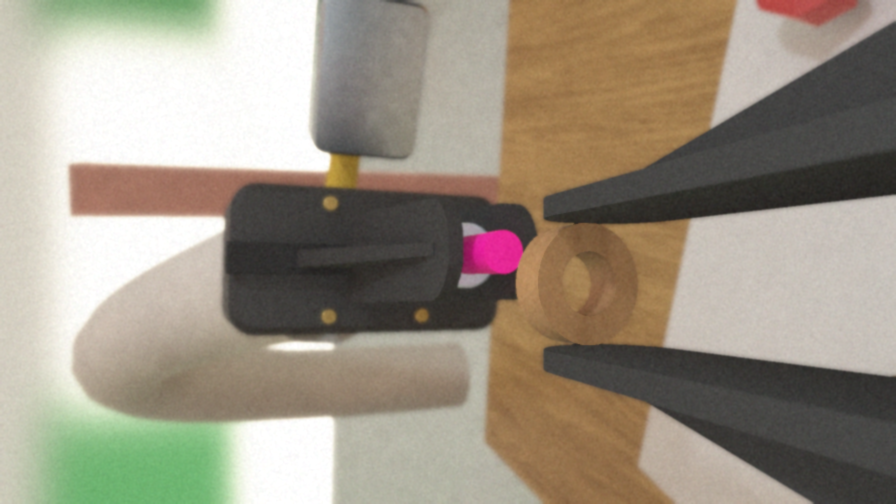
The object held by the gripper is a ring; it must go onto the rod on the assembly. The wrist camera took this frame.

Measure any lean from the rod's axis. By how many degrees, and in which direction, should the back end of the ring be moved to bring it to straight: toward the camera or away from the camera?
2°, toward the camera

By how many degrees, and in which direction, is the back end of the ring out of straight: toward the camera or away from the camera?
2°, away from the camera

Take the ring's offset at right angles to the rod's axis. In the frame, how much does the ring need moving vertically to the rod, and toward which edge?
7.1 mm, toward the top edge

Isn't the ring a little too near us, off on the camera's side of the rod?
No

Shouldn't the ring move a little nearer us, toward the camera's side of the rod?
Yes
